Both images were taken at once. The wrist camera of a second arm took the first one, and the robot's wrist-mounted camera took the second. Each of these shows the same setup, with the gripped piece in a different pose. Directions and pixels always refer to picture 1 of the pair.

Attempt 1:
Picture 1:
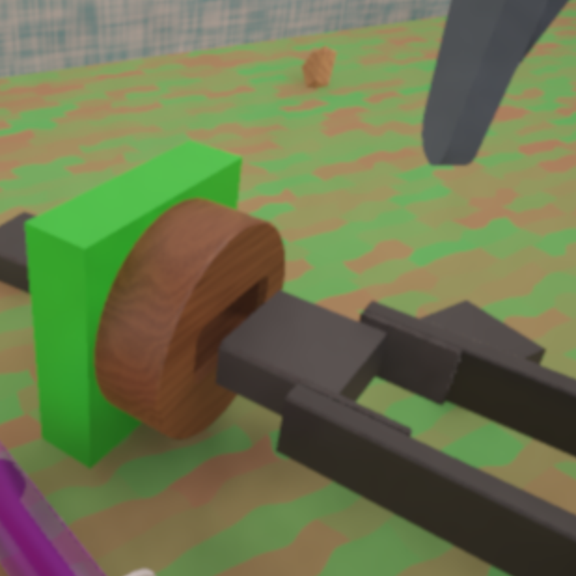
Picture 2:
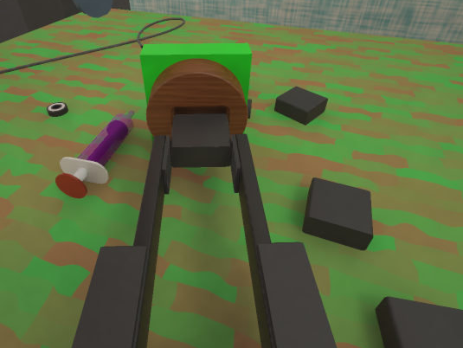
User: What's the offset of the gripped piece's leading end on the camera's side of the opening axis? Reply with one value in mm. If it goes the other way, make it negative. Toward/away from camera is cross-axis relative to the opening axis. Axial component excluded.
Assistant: 0.0
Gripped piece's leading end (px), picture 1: (249, 335)
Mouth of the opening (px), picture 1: (232, 327)
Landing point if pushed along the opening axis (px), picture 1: (232, 327)
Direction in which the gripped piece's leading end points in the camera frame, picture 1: [-0.80, -0.35, 0.48]

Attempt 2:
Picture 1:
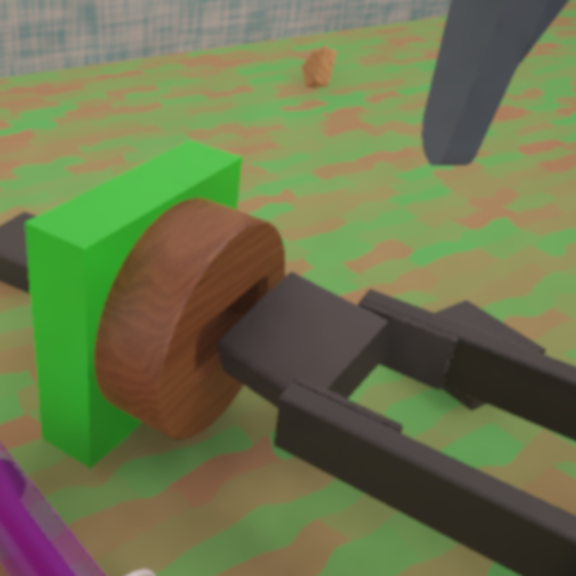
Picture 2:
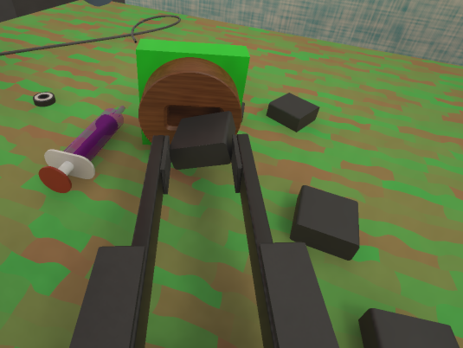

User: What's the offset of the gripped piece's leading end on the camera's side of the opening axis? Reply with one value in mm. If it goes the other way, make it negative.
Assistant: -8.2
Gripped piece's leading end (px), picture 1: (258, 321)
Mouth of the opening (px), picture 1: (232, 327)
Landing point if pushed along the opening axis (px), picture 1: (248, 317)
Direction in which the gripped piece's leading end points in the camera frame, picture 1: [-0.68, -0.42, 0.60]

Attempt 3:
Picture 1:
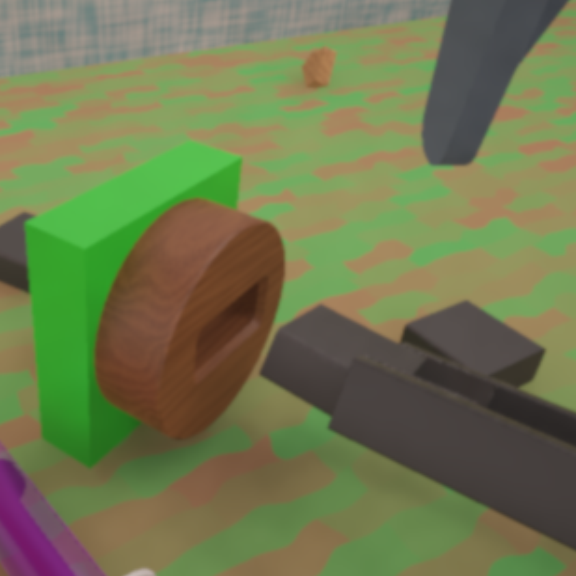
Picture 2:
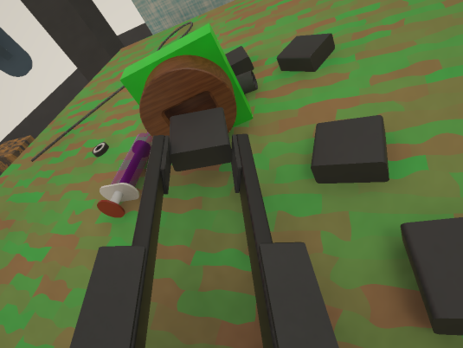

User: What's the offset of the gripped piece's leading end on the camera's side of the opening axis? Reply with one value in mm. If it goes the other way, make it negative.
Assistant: -4.6
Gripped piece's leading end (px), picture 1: (292, 337)
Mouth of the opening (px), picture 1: (232, 327)
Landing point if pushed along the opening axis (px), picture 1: (244, 316)
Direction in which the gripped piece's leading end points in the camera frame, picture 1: [-0.79, -0.44, 0.42]

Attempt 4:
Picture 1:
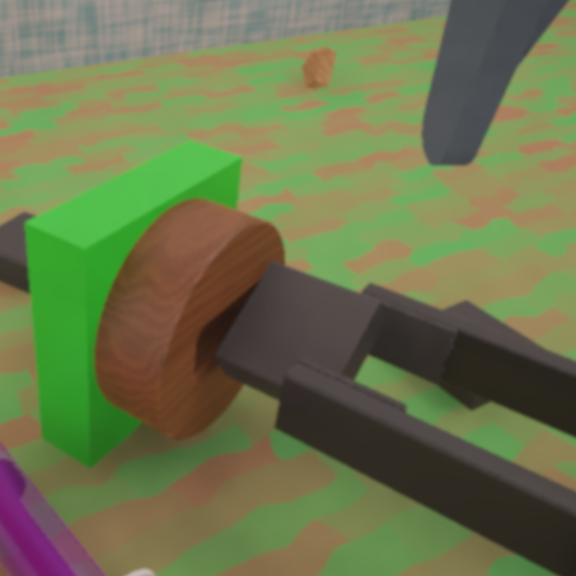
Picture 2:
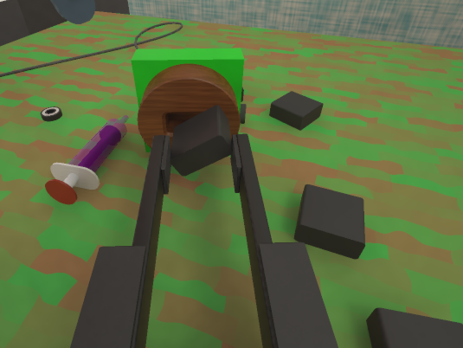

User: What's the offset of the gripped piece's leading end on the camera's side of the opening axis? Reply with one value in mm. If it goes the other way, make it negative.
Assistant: -3.8
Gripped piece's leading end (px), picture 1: (249, 318)
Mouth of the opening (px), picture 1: (232, 327)
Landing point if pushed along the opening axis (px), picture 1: (243, 315)
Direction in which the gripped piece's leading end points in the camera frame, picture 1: [-0.80, -0.34, 0.50]

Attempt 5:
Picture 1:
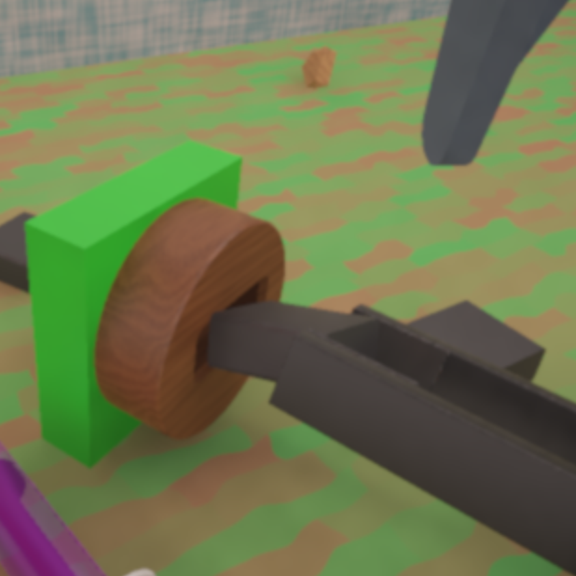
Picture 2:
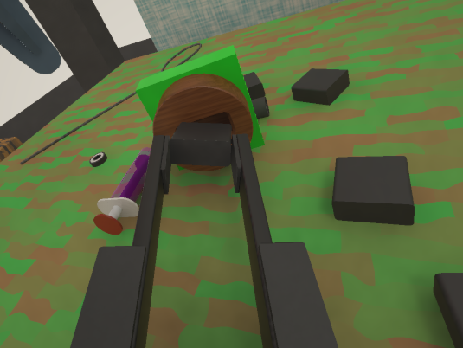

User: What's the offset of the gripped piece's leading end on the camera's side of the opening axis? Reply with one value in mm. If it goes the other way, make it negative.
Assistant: 0.0
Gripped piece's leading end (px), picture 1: (242, 331)
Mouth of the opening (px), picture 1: (232, 327)
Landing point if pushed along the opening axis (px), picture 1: (232, 327)
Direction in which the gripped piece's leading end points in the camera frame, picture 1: [-0.78, -0.13, 0.61]

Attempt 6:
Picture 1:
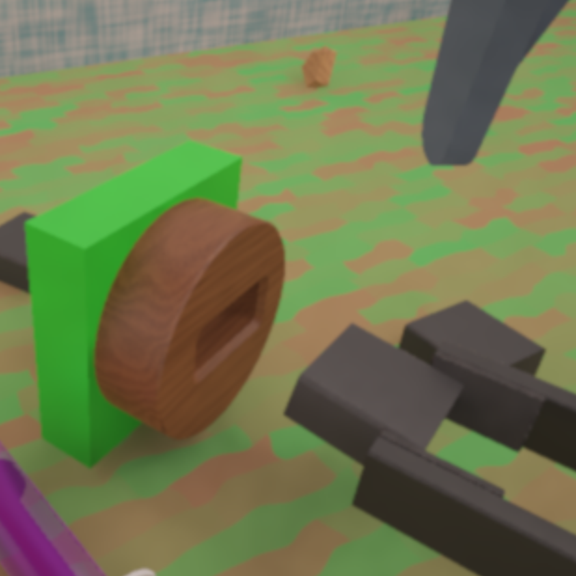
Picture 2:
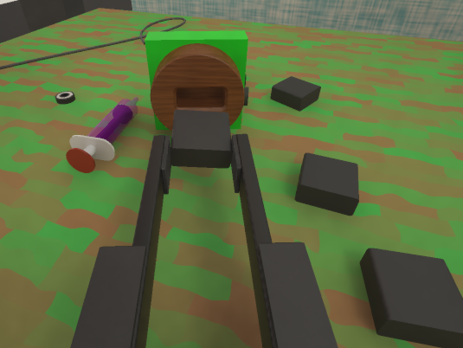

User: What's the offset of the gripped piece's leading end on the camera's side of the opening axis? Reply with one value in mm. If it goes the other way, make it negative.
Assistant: +0.1
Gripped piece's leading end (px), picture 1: (319, 366)
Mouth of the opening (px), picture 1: (232, 327)
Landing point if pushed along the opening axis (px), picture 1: (232, 327)
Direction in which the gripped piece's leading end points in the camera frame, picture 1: [-0.78, -0.47, 0.41]
